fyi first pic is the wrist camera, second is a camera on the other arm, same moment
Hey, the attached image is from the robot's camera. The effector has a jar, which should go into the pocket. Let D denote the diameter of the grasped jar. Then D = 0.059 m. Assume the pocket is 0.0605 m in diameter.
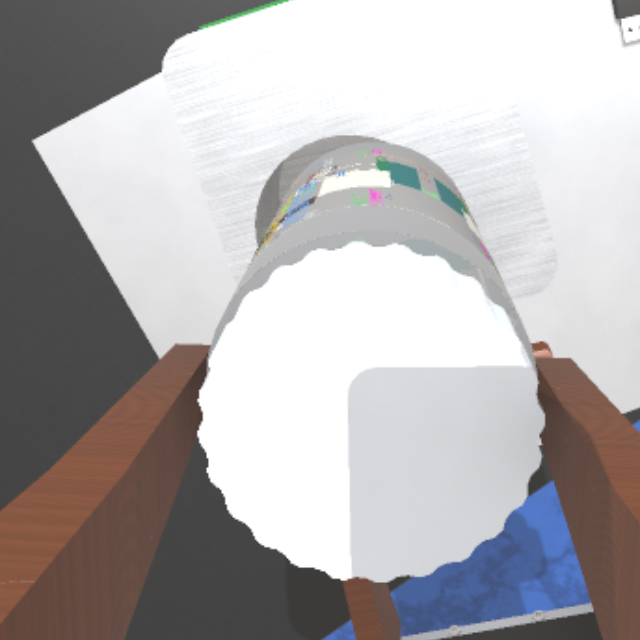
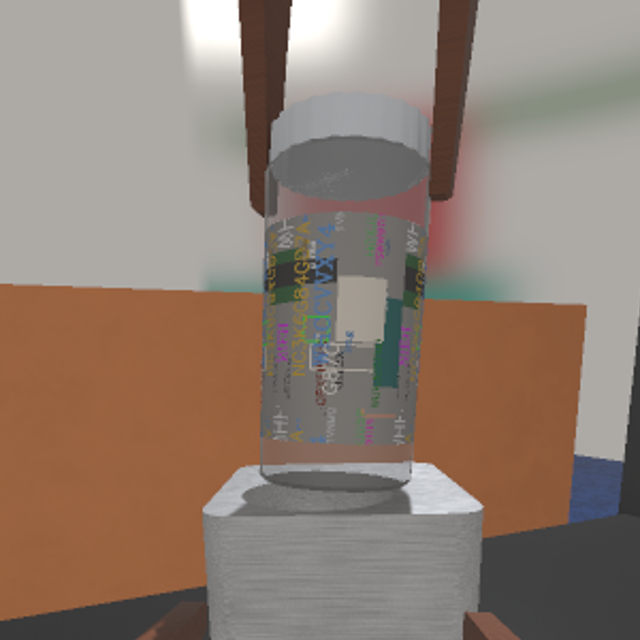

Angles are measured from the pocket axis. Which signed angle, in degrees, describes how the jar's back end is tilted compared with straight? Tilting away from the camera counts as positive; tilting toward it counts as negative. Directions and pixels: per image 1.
-3.8°
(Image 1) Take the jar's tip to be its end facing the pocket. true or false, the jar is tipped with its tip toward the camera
false
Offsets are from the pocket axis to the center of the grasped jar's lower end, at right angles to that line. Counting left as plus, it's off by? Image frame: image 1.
-7 mm
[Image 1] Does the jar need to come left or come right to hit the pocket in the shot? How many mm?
Left, 7 mm
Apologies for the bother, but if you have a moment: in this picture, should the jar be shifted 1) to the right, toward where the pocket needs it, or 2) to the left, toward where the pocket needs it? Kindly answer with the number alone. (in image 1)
2
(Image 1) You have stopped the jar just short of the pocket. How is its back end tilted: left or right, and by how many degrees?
Right, 1.8°
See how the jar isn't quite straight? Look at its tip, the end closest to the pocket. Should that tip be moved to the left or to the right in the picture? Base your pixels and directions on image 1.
Right
